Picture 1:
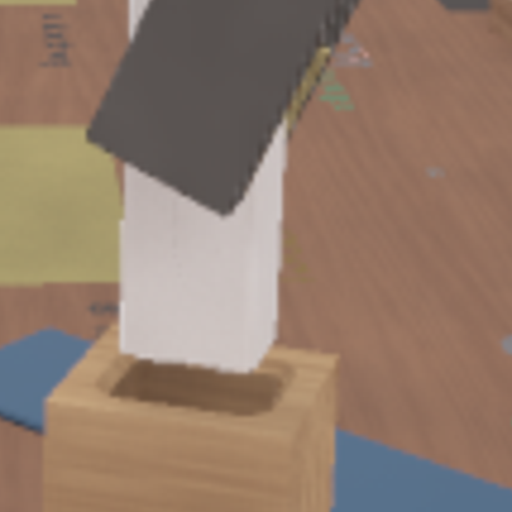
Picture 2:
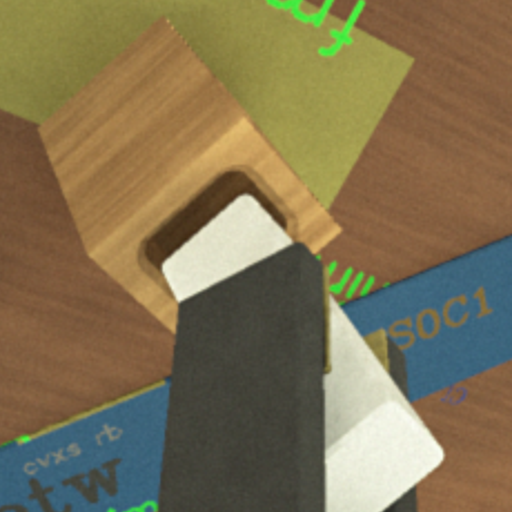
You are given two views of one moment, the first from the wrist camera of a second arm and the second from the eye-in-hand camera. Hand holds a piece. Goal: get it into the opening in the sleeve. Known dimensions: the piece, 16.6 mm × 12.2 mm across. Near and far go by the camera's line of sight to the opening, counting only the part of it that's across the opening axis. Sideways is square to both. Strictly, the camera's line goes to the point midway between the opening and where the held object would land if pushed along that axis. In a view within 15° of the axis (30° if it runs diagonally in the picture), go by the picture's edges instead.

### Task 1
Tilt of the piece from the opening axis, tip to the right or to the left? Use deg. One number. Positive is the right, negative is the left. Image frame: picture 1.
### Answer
0
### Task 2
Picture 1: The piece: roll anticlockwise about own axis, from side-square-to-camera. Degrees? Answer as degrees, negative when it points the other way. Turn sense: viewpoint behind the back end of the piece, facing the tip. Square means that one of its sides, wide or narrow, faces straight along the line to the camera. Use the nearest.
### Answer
-15
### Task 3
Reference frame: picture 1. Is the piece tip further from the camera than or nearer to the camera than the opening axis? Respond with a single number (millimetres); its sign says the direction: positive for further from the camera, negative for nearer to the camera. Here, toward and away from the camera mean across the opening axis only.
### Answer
0
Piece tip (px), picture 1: x=198, y=347
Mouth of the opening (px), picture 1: x=196, y=377
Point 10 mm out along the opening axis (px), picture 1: x=199, y=299
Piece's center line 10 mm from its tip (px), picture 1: x=201, y=268
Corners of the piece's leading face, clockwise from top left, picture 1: x=150, y=321, x=272, y=339, x=248, y=373, x=122, y=355
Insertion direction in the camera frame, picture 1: [-0.04, 0.97, 0.25]
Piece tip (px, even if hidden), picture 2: x=226, y=254
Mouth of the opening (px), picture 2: x=219, y=242
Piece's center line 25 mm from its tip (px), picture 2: x=280, y=342
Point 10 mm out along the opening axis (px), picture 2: x=238, y=273
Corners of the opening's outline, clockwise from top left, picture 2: x=138, y=254, x=238, y=166, x=297, y=231, x=201, y=313
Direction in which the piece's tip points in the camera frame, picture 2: [-0.32, -0.52, 0.79]
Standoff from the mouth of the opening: 4 mm
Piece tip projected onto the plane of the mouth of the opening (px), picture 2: x=219, y=242
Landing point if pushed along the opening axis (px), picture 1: x=196, y=377
